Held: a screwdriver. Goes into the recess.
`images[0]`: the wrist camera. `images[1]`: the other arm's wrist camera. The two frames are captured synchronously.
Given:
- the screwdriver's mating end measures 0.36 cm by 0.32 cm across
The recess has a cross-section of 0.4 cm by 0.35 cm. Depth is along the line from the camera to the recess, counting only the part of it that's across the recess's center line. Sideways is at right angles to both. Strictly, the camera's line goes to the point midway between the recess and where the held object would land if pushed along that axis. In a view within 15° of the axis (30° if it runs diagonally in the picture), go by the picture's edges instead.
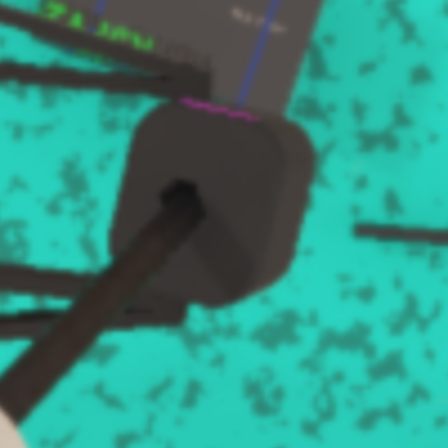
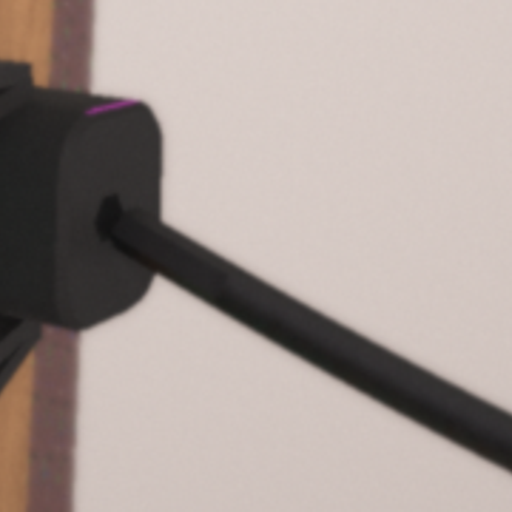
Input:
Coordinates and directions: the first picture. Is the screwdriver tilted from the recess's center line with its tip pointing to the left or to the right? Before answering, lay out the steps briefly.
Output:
Tip at (187, 209)
30 mm back along its center line: (60, 346)
If it were straight, that would be at (107, 226)
The difference has a component of 51.5 px to the left
At about 13.12 px/mm, that's 51.5 / 13.12 = 3.9 mm
Its tail end leans asin(3.9 / 30) = 7° that way, so its tip points to the right
So: right

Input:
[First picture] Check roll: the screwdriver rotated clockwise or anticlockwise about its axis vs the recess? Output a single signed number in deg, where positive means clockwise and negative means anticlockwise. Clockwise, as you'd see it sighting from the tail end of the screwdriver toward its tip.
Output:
-5

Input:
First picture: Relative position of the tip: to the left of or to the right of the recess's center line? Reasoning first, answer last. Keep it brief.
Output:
Tip at (187, 209), recess at (180, 199)
Gap along the axis ≈ 0.6 mm
Pushed straight in, it lands at (188, 209)
Its miss has a component of 8.2 px to the right
Scale that way ≈ 11.28 px/mm
Offset = 8.2 / 11.28 = 0.7 mm
So: right

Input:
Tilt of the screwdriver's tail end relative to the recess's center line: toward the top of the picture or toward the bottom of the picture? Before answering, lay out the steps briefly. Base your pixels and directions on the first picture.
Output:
Tip at (187, 209)
30 mm back along its center line: (60, 346)
If it were straight, that would be at (107, 226)
The difference has a component of 122.1 px toward the bottom of the picture
At about 13.48 px/mm, that's 122.1 / 13.48 = 9.1 mm
Its tail end leans asin(9.1 / 30) = 18° that way, so its tip points toward the top of the picture
So: down

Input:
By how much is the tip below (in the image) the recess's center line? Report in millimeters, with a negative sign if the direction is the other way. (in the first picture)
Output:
+0.9

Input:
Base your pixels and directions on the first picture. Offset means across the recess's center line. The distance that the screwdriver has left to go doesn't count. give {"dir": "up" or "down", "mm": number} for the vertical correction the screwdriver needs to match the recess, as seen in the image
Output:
{"dir": "up", "mm": 0.9}
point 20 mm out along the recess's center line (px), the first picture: (129, 209)
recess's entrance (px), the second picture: (109, 217)
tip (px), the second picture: (122, 225)
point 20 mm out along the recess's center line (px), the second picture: (362, 259)
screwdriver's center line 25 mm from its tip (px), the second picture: (410, 390)
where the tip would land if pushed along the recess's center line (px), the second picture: (115, 223)

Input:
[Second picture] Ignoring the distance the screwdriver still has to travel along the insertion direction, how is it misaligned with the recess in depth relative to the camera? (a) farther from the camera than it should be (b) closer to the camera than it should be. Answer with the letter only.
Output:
a

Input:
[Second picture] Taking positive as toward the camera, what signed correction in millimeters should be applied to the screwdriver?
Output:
+1.1 mm

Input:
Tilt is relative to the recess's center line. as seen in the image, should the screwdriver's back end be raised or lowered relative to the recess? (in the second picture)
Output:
it should be raised.

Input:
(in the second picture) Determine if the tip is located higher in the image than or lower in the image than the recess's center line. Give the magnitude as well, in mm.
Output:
lower, 0.4 mm

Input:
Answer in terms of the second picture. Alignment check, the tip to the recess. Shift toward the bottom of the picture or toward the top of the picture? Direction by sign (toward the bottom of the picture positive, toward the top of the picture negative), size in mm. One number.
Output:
-0.4
